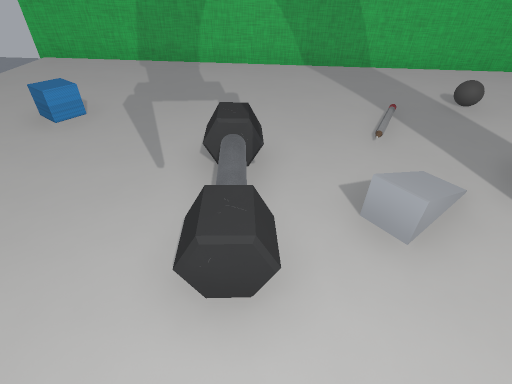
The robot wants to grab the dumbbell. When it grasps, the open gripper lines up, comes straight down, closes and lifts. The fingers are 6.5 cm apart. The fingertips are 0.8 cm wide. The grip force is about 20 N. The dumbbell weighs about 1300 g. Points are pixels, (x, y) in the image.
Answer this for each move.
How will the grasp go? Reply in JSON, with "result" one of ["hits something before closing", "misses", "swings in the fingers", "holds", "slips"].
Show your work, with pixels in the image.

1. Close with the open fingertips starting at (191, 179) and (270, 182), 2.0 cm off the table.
Way in: clear.
The fingers overlap it by 1.7 cm from their tips.
Width at the pads: 2.3 cm
Once gripped, the pads press on it head-on.
Weight: about 1300 g
Center of mass: (231, 173), 0.4 cm horizontally from the middle of where it's gripped
The pads can hold that.
Answer: {"result": "holds"}
